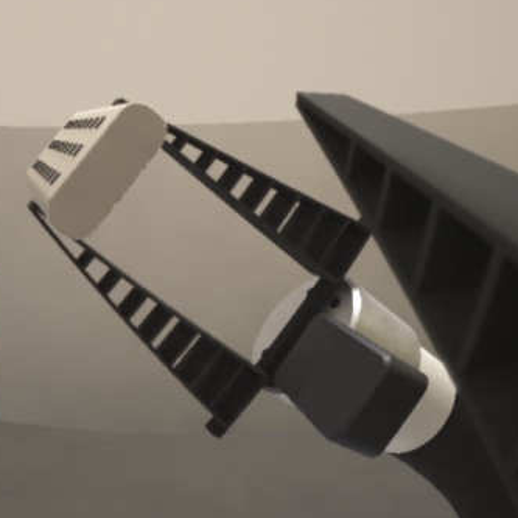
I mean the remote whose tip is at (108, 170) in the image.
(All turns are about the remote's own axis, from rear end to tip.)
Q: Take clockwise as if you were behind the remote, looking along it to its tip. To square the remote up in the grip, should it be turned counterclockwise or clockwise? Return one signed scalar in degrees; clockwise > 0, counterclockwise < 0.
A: -1
